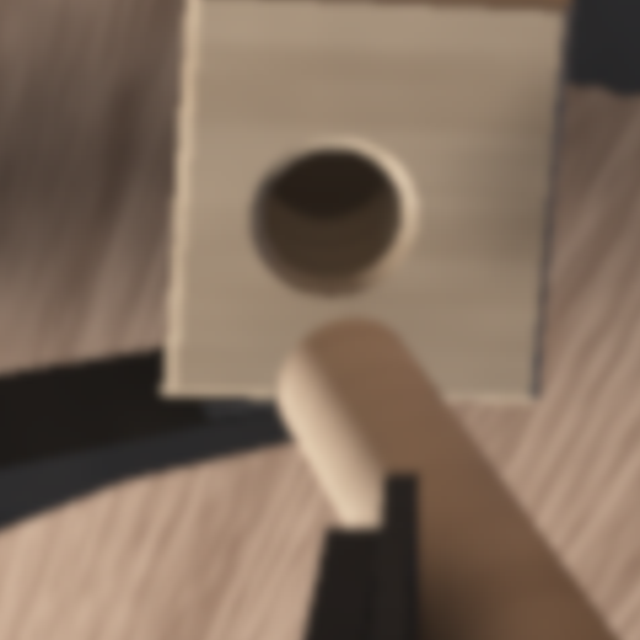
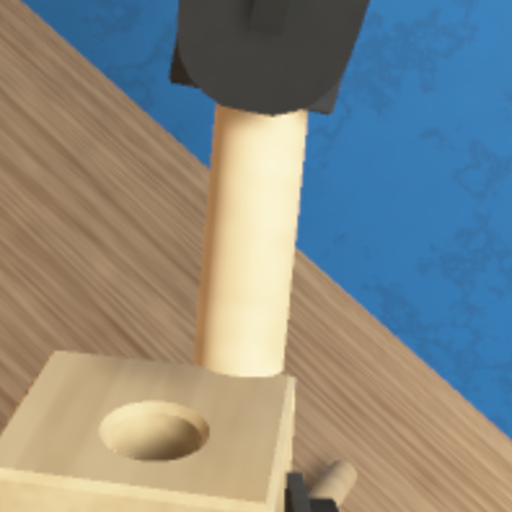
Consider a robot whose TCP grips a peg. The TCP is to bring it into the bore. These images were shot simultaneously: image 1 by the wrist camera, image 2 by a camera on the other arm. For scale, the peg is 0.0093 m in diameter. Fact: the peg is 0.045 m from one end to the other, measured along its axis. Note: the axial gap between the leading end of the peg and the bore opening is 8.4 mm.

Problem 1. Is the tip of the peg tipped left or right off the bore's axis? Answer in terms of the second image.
Left
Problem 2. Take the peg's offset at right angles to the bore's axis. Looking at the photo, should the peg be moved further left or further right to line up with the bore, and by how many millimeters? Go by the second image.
Further left, 8.6 mm
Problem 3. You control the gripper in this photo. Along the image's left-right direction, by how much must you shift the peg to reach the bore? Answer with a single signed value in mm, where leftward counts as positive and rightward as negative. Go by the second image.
+8.6 mm
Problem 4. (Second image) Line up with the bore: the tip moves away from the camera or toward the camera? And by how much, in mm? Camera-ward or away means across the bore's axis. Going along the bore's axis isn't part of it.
Away, 0.4 mm
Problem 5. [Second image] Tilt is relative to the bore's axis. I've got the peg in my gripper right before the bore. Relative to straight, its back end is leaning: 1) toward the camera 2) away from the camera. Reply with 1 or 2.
2
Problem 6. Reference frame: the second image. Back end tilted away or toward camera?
away
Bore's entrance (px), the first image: (334, 218)
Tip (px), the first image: (346, 381)
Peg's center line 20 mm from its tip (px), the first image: (440, 527)
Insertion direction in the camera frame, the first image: [-0.12, -0.16, 0.98]
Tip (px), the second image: (237, 363)
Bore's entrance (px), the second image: (154, 430)
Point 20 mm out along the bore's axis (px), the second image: (155, 256)
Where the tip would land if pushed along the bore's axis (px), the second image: (235, 434)
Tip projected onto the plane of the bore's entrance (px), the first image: (340, 333)
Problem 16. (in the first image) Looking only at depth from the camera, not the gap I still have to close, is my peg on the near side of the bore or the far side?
It's on the far side.
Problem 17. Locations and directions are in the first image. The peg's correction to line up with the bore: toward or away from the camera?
Toward
